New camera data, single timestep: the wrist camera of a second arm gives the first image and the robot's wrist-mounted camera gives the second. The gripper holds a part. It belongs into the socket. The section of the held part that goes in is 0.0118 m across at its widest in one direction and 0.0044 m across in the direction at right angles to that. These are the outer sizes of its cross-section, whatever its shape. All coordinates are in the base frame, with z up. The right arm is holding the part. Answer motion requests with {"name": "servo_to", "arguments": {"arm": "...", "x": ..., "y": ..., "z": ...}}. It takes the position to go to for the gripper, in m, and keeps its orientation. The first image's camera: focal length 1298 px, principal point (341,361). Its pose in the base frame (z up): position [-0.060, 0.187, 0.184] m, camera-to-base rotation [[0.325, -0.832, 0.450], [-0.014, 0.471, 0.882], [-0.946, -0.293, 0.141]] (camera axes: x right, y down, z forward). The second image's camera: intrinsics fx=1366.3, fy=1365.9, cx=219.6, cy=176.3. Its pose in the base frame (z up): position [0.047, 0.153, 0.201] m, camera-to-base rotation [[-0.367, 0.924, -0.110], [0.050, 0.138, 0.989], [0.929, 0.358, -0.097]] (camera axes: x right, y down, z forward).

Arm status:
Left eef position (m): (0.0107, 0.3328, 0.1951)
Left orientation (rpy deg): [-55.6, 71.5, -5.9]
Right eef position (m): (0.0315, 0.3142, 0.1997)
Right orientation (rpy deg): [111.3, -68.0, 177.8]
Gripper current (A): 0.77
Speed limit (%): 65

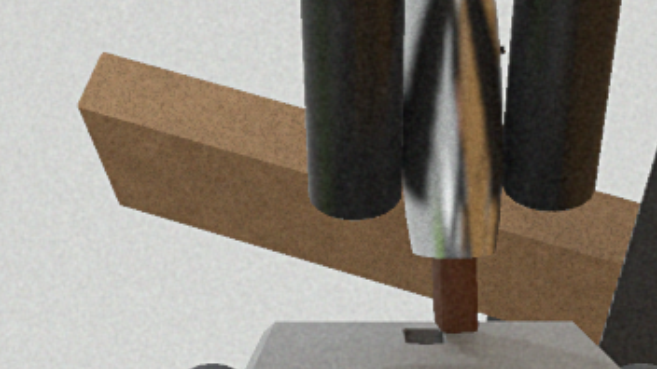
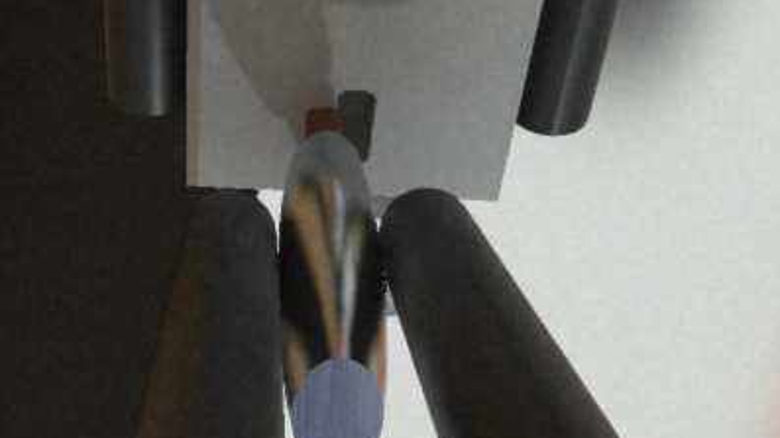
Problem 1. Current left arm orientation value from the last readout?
[-55.6, 71.5, -5.9]
